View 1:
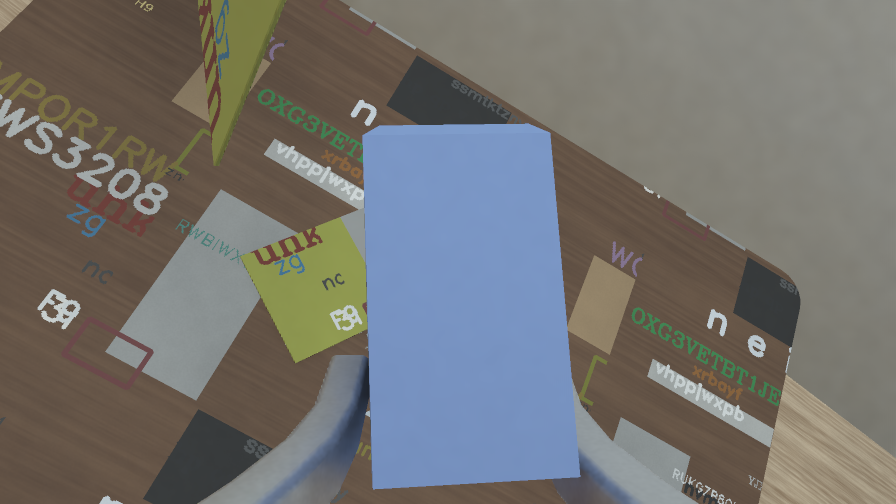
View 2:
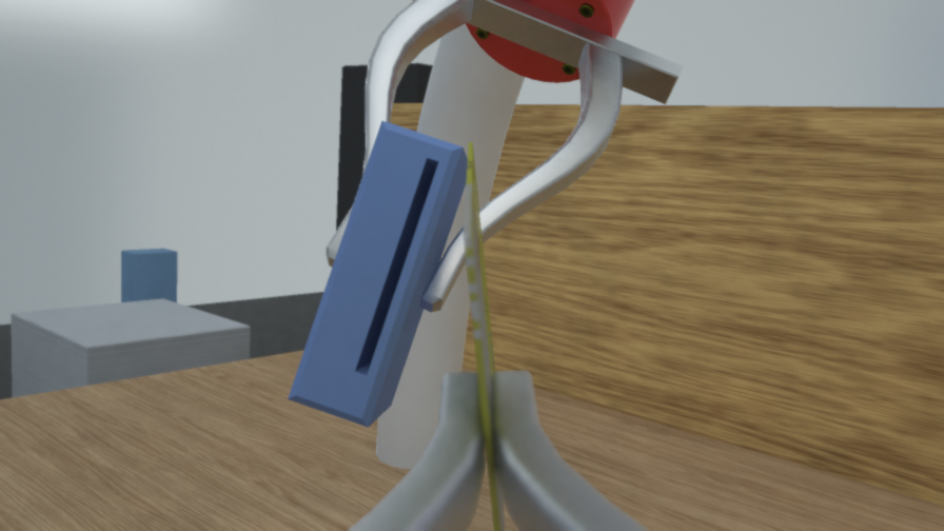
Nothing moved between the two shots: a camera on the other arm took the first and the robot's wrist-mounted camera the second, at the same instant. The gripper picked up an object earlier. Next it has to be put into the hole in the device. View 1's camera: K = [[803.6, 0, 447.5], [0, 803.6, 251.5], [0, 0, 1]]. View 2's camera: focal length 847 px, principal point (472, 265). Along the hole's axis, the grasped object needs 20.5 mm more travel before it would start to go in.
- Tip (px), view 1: (258, 61)
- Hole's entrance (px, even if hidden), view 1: (402, 204)
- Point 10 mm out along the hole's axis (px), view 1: (399, 144)
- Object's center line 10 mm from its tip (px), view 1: (252, 13)
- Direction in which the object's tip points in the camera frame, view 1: [0.21, 0.86, -0.46]
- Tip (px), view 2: (482, 262)
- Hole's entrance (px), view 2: (396, 266)
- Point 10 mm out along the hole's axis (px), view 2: (390, 265)
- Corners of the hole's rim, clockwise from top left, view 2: (426, 157), (438, 161), (366, 375), (354, 371)
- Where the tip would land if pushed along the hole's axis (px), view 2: (486, 264)
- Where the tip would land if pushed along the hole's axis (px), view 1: (258, 192)
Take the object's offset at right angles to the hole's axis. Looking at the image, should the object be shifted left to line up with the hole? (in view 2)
Yes
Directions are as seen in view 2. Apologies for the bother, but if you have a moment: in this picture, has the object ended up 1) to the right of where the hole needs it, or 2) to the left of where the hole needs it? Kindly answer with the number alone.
1
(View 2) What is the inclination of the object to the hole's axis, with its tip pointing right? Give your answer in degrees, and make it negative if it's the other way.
-3
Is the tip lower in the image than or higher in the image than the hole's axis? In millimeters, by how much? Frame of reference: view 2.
0 mm
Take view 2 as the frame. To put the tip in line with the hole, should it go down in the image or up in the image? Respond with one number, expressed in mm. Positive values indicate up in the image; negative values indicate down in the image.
0
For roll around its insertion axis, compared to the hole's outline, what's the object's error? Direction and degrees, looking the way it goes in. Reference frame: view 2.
Counterclockwise 24°
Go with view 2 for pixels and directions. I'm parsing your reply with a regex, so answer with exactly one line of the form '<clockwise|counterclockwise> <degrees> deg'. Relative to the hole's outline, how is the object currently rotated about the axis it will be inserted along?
counterclockwise 24 deg
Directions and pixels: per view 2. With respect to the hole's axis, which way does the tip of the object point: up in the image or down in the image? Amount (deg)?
17 degrees up
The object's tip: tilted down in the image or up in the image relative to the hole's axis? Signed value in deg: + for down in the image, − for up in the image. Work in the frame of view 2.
-17
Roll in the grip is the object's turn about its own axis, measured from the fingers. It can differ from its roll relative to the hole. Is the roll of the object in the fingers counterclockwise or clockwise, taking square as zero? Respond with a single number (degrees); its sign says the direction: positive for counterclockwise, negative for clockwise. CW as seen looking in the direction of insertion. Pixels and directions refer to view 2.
+4
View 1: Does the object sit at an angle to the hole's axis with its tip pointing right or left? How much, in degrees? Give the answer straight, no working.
7 degrees right
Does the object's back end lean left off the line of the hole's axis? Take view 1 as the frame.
Yes
